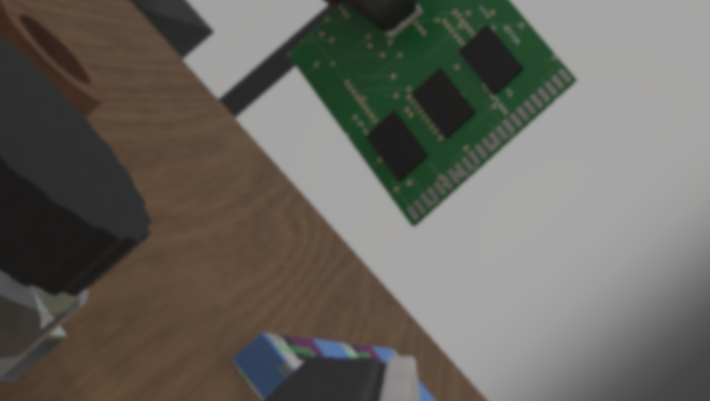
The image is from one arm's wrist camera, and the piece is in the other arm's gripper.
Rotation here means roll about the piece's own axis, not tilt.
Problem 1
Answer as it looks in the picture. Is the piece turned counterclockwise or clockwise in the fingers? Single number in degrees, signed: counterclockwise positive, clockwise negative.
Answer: +7
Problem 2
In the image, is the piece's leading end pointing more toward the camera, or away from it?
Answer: toward
